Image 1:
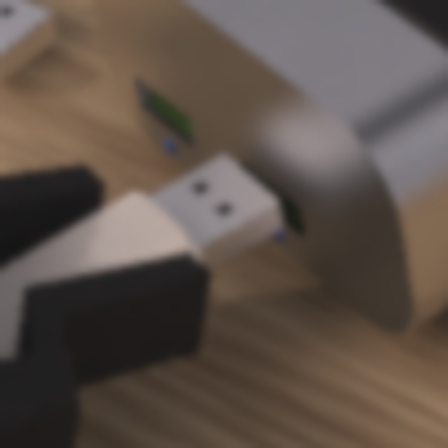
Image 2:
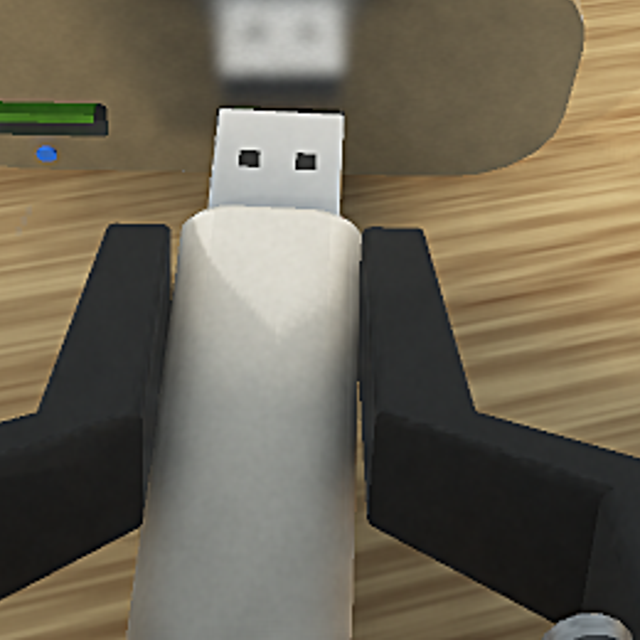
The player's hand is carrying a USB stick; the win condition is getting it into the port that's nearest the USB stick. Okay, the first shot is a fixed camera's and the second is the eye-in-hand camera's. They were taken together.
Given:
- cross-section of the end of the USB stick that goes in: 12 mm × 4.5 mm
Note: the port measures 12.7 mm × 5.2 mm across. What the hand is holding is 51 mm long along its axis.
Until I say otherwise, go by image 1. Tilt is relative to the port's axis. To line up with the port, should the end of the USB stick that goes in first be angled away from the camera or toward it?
away

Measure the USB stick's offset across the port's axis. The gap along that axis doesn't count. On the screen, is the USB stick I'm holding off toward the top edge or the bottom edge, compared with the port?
top

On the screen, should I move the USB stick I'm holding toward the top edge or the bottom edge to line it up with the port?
bottom

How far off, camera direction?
2 mm too close to the camera.

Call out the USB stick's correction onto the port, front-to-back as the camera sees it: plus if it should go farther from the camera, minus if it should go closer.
+2 mm

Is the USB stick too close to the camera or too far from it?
Too close
